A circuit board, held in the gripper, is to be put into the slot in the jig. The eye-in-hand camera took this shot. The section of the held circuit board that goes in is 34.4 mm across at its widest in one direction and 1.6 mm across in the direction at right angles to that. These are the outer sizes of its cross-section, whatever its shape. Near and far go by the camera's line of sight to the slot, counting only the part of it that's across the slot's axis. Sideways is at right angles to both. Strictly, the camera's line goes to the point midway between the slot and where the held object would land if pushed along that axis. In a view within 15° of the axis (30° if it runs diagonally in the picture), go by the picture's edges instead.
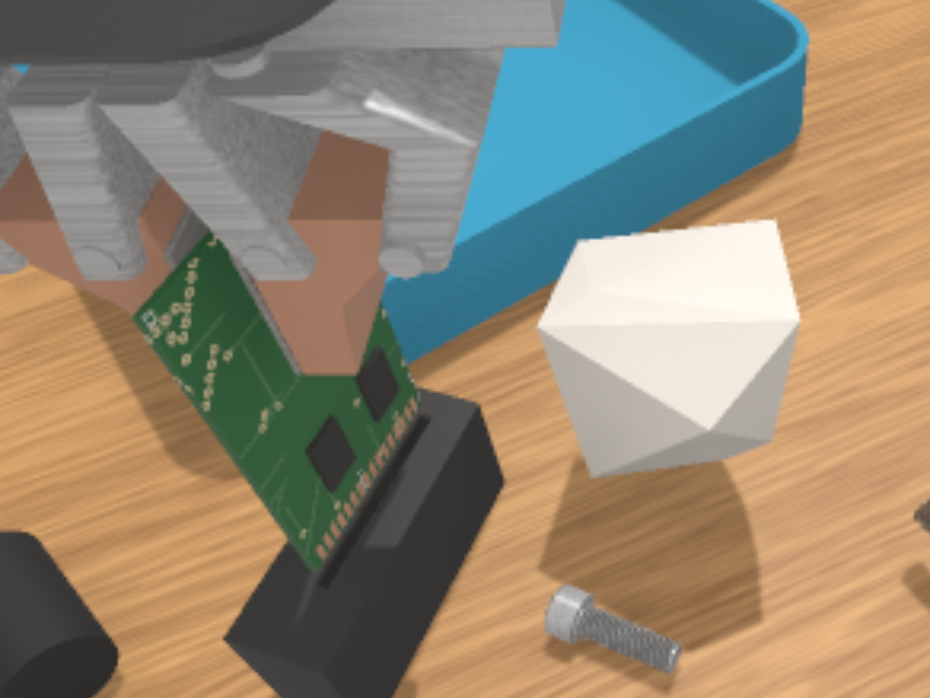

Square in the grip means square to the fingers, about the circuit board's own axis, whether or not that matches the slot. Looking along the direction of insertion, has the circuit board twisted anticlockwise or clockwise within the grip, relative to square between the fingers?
clockwise
